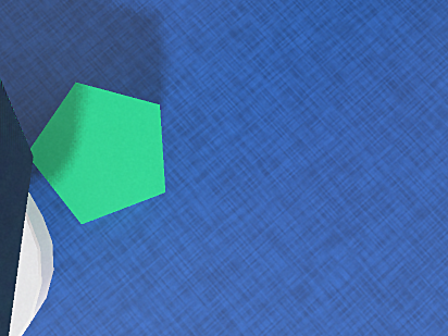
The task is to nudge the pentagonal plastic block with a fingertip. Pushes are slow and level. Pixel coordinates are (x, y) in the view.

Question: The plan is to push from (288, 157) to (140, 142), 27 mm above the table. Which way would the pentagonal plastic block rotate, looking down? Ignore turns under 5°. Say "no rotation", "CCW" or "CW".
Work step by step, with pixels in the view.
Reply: In the view, it goes mostly left.
The center of mass is at (101, 159).
The push's line passes above the center of mass.
Pushing left, above the center of mass, turns it counterclockwise.
Answer: CCW
